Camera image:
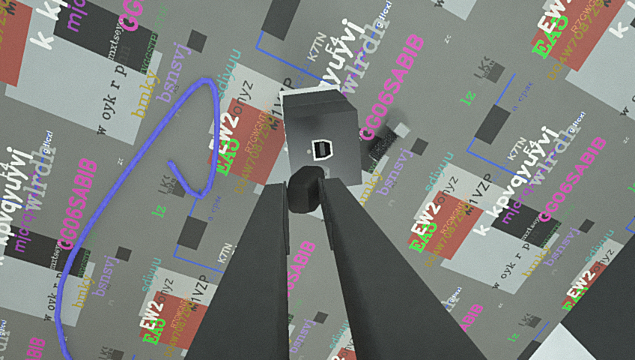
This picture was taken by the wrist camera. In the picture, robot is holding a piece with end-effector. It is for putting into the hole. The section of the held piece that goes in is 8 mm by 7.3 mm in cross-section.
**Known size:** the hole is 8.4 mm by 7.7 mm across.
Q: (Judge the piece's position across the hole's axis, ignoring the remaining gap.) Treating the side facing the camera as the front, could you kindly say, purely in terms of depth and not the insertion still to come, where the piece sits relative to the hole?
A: Behind it
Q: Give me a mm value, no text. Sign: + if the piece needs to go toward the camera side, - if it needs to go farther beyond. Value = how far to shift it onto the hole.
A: 2.1
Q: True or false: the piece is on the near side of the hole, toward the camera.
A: False
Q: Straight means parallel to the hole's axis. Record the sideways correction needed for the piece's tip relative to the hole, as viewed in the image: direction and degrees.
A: Left, 19°
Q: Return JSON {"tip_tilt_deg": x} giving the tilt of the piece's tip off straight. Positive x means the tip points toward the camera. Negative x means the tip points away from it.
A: {"tip_tilt_deg": -9}
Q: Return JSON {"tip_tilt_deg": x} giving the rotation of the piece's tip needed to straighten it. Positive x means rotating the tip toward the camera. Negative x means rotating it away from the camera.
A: {"tip_tilt_deg": 9}
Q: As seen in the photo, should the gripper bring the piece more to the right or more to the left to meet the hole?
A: It should bring it more to the right.
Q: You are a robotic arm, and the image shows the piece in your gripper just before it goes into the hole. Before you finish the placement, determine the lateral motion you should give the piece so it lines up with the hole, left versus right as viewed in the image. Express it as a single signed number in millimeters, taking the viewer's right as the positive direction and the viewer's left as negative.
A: +3.8 mm
